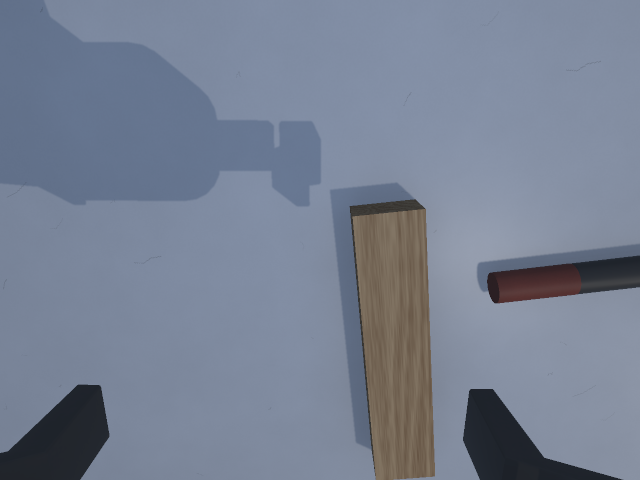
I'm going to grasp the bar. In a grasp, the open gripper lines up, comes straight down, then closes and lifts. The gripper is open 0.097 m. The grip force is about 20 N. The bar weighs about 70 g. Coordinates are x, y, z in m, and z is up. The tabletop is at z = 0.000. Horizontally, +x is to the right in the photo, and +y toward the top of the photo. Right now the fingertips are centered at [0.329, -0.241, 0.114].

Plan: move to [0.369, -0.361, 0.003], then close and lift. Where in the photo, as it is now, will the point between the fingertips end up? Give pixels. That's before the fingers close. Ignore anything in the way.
[371, 453]

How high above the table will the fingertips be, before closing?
0.003 m

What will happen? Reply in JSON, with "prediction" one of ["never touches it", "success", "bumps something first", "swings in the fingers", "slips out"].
{"prediction": "success"}
